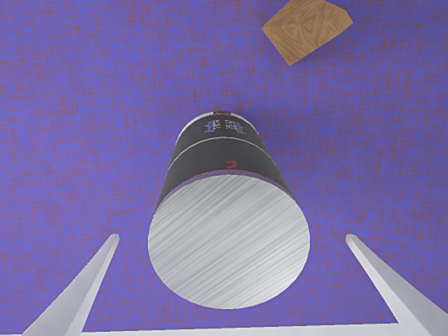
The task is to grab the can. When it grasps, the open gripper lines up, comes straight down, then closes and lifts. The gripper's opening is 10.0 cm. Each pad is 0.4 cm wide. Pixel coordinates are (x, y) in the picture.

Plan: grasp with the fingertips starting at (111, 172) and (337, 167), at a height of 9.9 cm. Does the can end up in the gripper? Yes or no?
No
